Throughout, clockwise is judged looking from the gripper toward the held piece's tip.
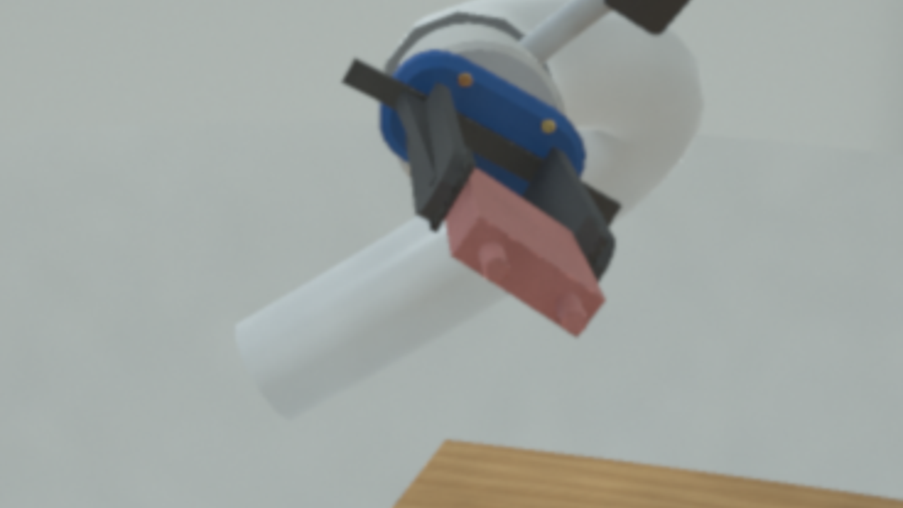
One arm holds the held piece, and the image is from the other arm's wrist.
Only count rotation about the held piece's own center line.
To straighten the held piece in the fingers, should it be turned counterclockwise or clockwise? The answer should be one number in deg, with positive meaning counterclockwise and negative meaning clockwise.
-5
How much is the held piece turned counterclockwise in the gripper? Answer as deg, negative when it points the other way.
+5
